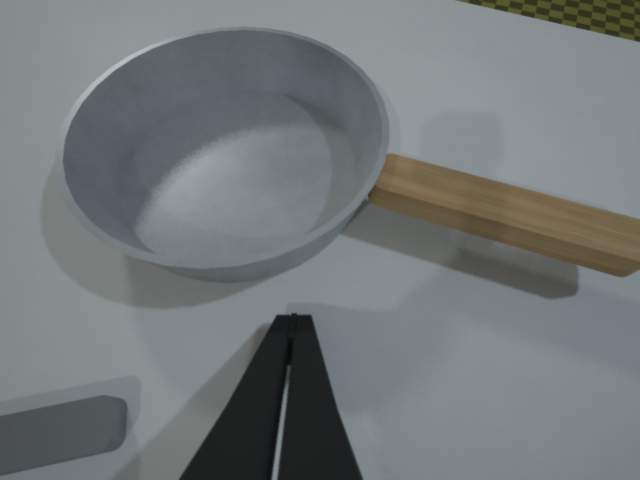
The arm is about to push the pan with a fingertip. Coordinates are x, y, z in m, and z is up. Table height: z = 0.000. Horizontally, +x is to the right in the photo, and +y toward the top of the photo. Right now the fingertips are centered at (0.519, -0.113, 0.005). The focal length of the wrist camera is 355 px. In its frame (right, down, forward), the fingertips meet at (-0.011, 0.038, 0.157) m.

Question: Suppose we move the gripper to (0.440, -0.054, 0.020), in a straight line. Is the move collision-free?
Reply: No

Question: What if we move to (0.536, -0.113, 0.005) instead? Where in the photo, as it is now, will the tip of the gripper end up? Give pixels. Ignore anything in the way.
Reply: (333, 325)

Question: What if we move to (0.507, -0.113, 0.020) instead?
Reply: (262, 315)

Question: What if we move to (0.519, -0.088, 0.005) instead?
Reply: (296, 273)

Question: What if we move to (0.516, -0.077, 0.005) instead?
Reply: (290, 253)
